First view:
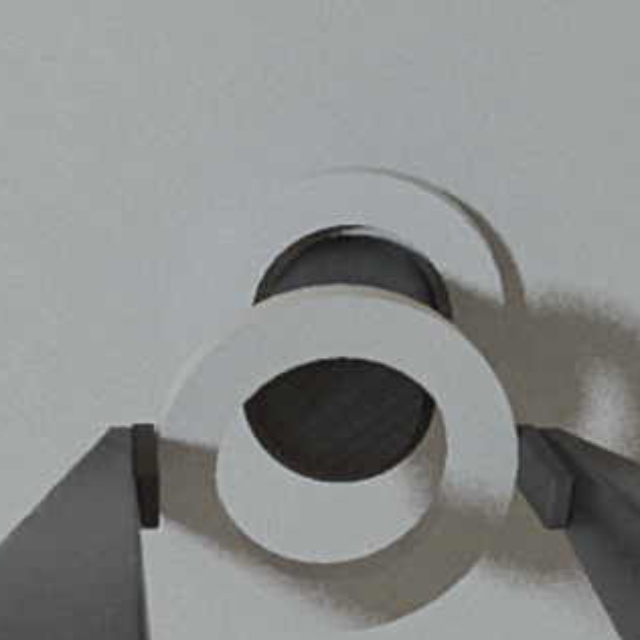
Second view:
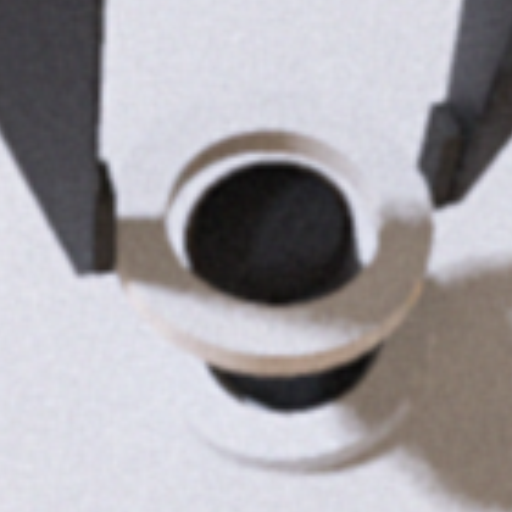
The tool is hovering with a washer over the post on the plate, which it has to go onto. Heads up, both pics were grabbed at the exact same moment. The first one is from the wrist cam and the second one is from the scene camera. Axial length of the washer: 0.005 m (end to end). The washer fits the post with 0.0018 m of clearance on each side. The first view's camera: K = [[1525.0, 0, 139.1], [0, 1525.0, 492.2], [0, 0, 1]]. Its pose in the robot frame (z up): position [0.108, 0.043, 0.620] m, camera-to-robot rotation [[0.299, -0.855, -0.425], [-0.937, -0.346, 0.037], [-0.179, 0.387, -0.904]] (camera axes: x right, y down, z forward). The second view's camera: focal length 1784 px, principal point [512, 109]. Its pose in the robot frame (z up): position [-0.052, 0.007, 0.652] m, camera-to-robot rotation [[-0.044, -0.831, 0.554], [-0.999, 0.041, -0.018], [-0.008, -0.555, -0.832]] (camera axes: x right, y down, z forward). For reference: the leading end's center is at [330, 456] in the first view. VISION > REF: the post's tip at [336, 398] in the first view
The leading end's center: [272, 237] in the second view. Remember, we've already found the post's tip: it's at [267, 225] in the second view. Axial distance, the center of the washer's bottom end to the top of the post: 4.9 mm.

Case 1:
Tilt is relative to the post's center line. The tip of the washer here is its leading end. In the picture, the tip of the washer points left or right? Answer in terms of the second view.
left

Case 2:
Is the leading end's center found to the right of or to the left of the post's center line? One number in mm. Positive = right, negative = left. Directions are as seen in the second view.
+0.2

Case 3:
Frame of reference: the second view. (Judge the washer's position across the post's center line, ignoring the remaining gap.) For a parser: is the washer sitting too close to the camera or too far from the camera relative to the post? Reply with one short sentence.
It is too close to the camera.

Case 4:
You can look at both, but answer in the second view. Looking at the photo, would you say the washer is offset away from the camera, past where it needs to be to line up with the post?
No

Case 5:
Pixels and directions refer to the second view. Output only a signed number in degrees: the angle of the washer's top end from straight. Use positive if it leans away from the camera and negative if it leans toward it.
2

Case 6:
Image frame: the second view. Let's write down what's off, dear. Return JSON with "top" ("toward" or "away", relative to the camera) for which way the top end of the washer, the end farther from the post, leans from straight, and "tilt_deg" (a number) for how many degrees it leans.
{"top": "away", "tilt_deg": 2}
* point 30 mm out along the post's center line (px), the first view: [315, 512]
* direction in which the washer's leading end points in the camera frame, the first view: [-0.03, -0.38, 0.92]
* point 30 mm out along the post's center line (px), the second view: [232, 81]
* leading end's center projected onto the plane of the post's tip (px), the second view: [276, 257]
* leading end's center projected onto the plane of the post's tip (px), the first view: [333, 439]
